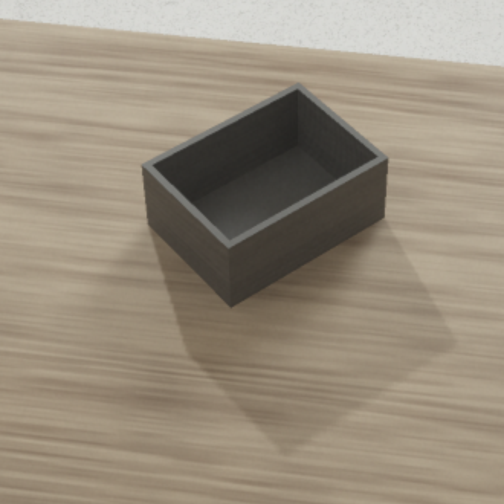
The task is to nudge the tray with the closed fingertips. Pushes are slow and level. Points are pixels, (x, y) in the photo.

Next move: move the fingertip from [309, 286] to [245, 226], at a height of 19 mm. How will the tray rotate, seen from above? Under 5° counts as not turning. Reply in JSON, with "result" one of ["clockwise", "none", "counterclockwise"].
{"result": "clockwise"}
